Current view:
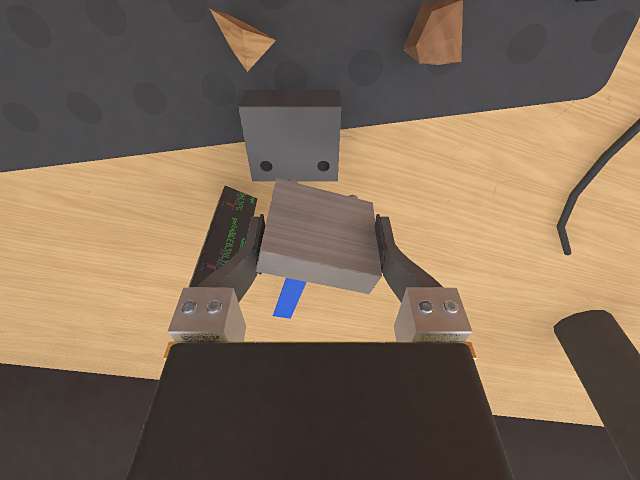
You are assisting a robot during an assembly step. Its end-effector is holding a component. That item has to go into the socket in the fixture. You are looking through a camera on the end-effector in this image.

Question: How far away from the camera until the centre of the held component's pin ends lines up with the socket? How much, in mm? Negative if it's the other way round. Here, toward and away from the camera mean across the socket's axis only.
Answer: 1
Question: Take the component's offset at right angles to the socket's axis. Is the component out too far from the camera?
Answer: No
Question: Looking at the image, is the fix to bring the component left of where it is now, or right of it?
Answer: The fix is to bring it left.
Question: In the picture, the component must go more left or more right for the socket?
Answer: More left
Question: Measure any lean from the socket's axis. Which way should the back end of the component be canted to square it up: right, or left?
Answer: It should be canted right.
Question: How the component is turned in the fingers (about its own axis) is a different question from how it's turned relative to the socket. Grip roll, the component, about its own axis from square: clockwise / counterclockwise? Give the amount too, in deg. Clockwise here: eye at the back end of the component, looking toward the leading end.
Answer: 16° clockwise
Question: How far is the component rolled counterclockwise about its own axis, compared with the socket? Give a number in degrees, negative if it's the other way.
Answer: -16
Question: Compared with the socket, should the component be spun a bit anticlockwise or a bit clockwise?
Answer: anticlockwise
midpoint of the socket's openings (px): (294, 166)
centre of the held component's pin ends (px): (322, 191)
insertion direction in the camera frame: [0.00, -0.72, 0.69]
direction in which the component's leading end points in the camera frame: [0.04, -0.72, 0.69]
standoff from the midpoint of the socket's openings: 24 mm
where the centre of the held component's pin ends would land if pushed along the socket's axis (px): (322, 165)
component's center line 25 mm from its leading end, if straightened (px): (322, 224)
